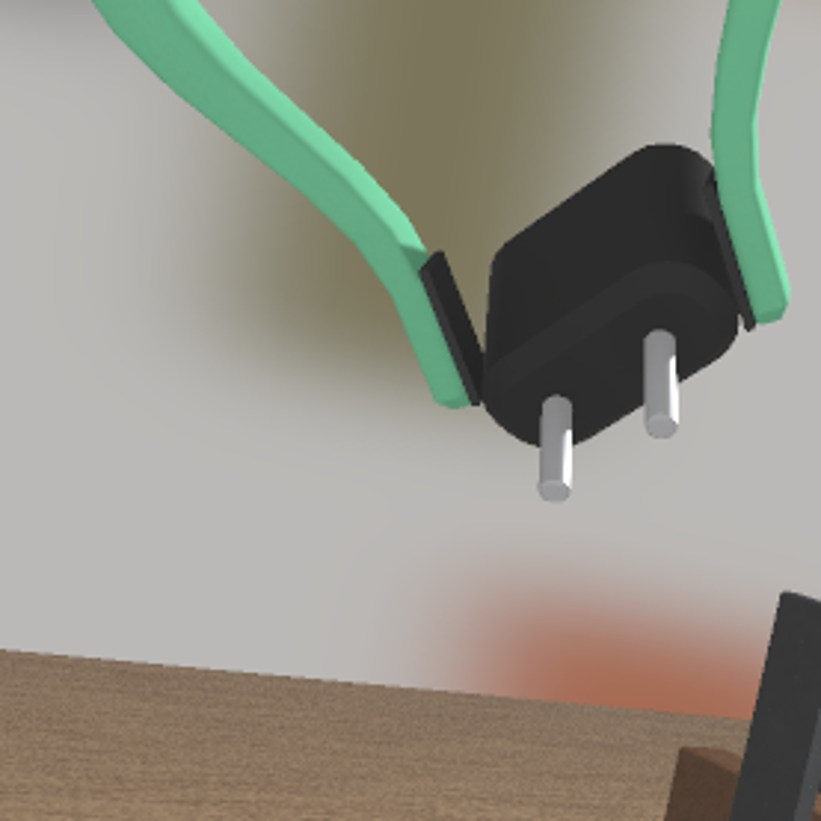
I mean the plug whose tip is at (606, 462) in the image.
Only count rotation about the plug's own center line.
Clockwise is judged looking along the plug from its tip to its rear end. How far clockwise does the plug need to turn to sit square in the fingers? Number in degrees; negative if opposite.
+19.6
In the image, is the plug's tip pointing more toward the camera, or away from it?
Toward
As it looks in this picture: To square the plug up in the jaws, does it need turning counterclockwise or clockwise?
Clockwise
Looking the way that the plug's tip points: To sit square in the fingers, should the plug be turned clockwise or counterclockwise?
Counterclockwise
